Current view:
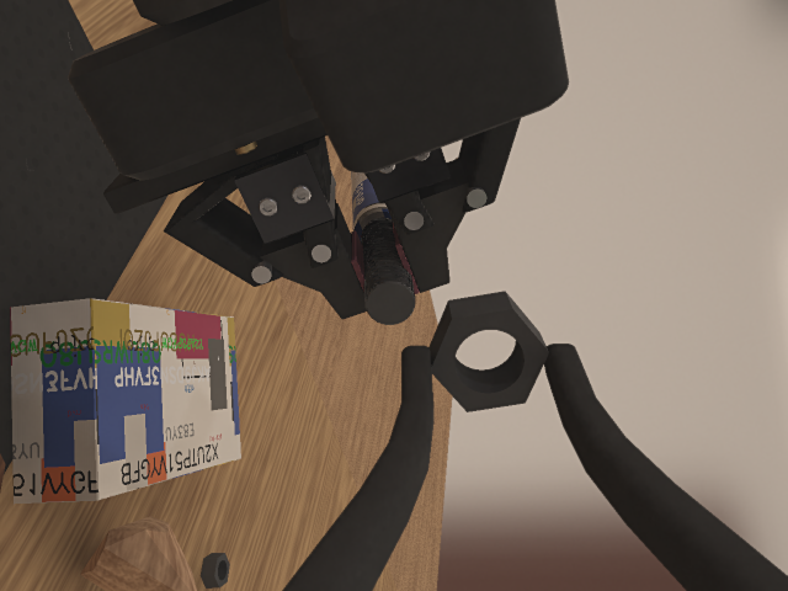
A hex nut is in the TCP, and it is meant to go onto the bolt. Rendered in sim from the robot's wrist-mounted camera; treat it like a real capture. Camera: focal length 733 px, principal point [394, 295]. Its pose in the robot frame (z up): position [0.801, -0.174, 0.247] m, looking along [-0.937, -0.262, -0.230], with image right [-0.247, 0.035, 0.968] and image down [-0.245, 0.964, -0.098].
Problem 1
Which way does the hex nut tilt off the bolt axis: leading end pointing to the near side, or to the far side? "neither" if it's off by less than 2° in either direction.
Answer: Far side
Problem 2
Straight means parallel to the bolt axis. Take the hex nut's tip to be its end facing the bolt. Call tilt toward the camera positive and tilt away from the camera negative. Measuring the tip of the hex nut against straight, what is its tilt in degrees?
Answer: -10°
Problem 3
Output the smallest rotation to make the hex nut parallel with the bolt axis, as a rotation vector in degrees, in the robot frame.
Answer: [0, -3, 10]
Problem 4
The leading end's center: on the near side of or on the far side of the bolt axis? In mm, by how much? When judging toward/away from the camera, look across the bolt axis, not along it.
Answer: Near side, 2 mm
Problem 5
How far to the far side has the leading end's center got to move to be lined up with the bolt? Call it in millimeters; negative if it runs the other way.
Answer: +2
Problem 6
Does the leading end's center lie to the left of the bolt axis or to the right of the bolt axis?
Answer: Right
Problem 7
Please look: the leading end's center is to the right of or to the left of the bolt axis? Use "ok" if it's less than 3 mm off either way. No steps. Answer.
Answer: Right
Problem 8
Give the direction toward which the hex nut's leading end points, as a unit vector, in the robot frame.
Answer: [-0.80, -0.57, -0.18]
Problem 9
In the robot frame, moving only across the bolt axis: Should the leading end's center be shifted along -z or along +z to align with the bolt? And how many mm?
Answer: -z, 17 mm
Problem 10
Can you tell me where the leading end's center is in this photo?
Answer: [483, 340]
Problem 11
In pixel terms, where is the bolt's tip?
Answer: [390, 304]
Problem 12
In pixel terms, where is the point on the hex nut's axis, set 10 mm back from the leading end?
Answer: [489, 361]
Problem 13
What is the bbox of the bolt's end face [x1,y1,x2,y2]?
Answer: [365, 282, 415, 325]
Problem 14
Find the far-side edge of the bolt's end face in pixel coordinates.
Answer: [395, 325]
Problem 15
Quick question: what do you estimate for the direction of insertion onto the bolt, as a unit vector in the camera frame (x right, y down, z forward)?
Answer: [-0.06, -0.48, 0.87]
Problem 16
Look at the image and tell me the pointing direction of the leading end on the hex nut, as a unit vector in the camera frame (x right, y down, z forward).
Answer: [0.00, -0.33, 0.94]
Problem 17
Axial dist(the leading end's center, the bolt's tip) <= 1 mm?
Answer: No
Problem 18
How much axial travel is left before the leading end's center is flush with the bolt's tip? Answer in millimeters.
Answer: 25 mm
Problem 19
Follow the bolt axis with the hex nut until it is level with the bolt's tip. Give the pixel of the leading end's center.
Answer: [464, 281]
